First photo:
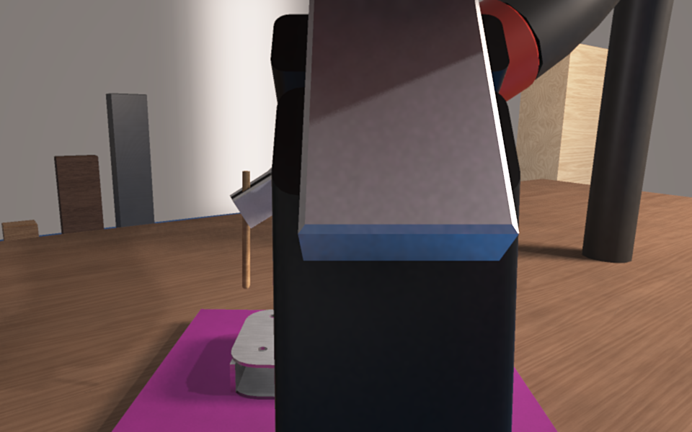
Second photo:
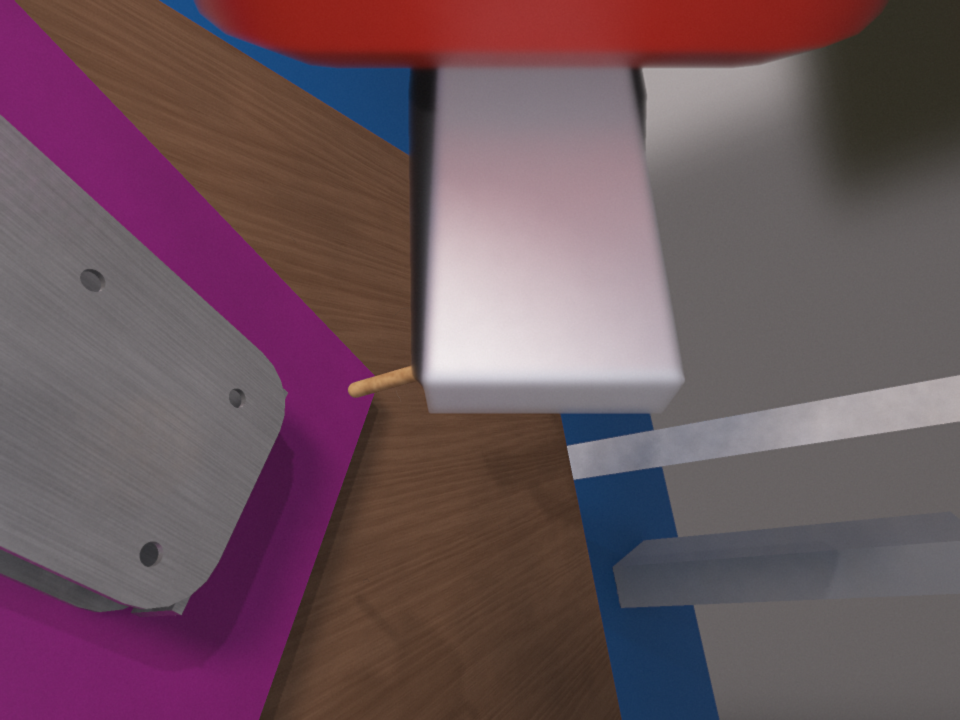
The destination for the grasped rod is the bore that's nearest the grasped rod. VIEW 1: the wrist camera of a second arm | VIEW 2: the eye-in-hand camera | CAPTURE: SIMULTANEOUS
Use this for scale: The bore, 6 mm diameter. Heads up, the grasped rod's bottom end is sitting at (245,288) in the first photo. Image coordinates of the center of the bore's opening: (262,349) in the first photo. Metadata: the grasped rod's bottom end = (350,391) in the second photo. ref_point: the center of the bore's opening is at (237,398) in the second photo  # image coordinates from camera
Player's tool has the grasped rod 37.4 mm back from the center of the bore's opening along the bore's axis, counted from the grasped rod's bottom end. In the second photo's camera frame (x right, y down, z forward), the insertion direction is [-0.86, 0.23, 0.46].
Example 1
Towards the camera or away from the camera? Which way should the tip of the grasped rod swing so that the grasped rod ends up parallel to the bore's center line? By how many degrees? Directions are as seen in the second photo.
2 deg towards
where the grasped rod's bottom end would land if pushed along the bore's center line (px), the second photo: (258,417)
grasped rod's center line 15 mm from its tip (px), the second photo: (391,379)
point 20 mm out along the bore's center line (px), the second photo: (284,383)
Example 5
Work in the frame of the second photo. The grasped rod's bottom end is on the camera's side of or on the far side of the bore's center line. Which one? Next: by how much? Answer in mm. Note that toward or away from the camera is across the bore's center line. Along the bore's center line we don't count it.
5.4 mm to the far side
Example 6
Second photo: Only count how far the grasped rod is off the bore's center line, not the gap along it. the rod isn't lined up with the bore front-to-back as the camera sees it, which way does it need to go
forward, toward the camera
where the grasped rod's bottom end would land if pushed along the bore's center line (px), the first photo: (247,348)
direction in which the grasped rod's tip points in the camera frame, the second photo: [-0.84, 0.24, 0.48]
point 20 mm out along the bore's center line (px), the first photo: (261,317)
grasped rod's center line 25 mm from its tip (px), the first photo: (246,247)
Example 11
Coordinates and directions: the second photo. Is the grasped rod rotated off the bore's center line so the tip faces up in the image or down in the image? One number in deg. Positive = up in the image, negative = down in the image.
0
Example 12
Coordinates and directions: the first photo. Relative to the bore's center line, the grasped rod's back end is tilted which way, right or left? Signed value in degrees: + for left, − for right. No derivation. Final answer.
-1
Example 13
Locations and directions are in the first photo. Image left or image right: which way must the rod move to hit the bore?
Image right
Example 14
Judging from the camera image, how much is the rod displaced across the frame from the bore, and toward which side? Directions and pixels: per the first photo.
8.8 mm toward the left
